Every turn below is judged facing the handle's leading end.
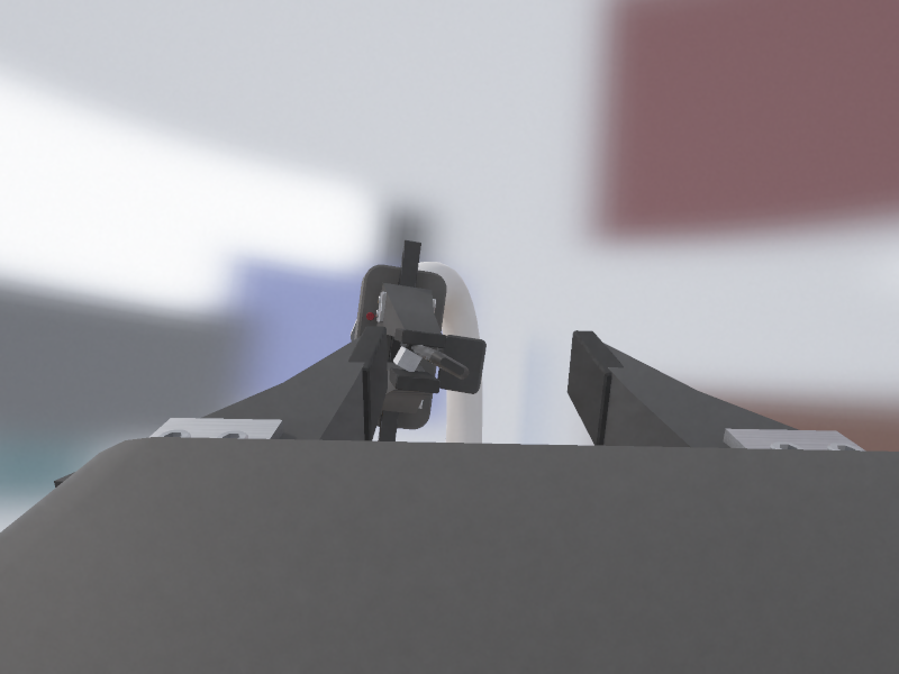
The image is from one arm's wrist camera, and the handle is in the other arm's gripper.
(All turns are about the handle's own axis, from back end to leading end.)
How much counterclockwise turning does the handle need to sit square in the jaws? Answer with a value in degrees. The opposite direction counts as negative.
23
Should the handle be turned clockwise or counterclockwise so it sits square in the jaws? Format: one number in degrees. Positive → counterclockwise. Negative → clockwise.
23
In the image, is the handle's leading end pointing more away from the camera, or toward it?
Toward
